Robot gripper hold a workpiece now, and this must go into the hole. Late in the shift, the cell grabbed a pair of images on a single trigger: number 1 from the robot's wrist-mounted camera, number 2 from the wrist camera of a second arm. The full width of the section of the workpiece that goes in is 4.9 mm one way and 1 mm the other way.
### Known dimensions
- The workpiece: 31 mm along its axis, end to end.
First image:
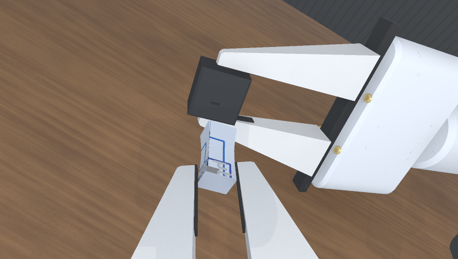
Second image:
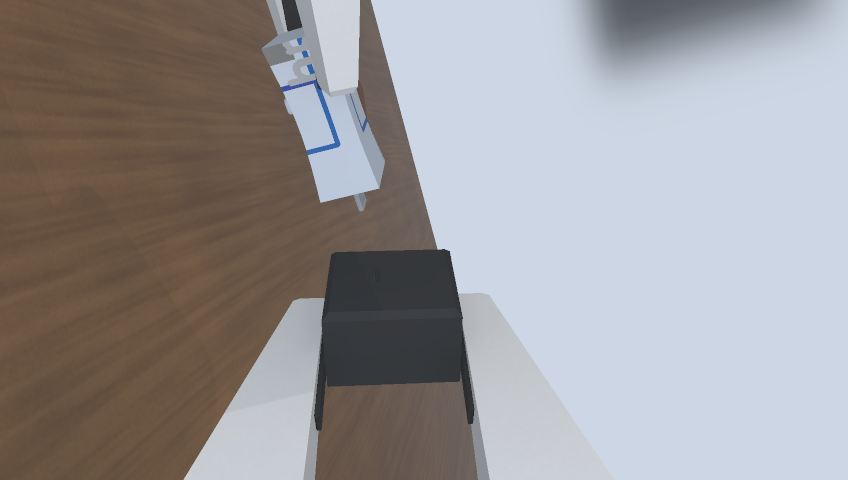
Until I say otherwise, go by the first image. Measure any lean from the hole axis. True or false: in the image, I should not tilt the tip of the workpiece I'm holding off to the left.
False
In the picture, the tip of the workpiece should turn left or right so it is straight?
left
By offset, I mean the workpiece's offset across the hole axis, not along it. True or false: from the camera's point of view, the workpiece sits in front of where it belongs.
False
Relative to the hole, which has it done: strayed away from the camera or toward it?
away
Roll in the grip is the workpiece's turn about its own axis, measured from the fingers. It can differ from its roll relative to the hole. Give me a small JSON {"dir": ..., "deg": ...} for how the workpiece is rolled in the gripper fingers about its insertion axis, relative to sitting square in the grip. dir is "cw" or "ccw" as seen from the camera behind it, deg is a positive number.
{"dir": "cw", "deg": 25}
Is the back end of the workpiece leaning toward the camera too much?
No
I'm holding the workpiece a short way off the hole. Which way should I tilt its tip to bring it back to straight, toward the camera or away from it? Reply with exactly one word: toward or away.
away
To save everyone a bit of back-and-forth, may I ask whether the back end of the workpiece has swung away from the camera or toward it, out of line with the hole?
Away
